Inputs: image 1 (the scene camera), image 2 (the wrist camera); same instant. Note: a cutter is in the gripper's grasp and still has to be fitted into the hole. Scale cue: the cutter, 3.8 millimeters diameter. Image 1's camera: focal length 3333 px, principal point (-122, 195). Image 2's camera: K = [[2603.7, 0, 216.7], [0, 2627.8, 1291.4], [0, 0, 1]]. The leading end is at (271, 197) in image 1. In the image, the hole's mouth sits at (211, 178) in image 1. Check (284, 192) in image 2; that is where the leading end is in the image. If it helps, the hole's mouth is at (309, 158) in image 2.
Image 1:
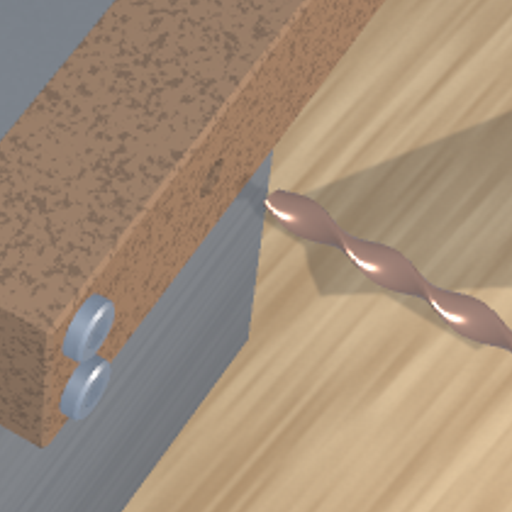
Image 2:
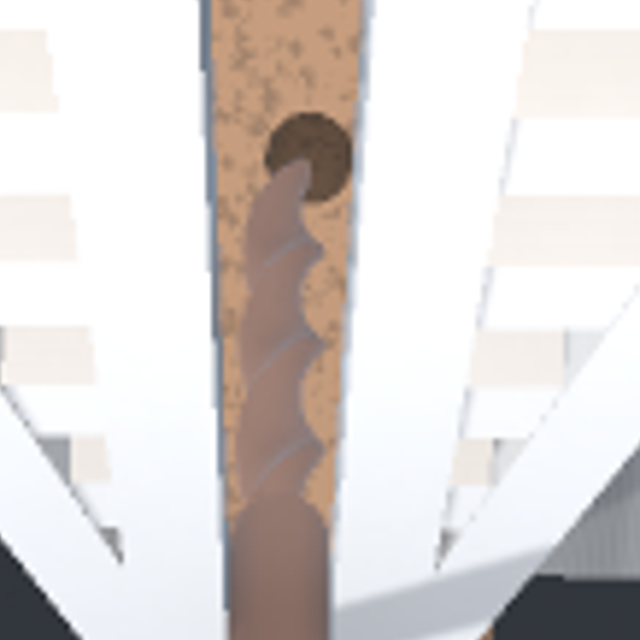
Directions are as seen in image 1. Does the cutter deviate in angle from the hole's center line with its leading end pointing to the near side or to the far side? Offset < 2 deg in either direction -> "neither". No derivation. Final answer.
neither

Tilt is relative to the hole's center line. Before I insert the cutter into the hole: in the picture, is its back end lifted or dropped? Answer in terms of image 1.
Dropped

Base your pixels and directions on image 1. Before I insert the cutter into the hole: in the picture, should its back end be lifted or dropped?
Lifted
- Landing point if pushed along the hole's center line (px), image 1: (215, 168)
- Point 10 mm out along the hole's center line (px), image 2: (299, 234)
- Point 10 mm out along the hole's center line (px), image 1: (299, 224)
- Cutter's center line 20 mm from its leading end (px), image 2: (281, 383)
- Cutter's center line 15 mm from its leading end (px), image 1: (401, 276)
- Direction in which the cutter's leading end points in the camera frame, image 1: [-0.80, -0.51, 0.31]
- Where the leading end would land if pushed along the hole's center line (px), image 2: (291, 144)
